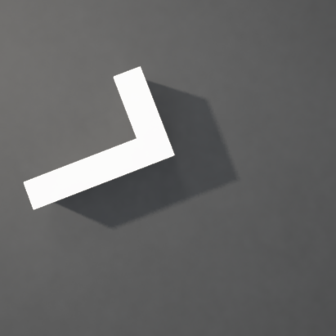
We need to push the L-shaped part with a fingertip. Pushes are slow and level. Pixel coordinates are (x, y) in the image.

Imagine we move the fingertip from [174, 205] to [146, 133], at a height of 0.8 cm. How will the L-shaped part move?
It slides, and turns counterclockwise by about 30° (seen from above).
